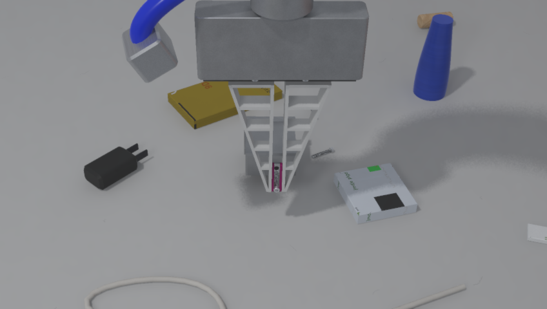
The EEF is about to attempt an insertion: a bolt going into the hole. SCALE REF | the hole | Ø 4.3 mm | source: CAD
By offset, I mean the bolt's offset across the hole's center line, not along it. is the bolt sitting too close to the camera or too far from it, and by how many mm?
too close to the camera, 17 mm
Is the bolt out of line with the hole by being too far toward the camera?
Yes
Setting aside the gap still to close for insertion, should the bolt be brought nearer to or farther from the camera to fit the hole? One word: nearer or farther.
farther
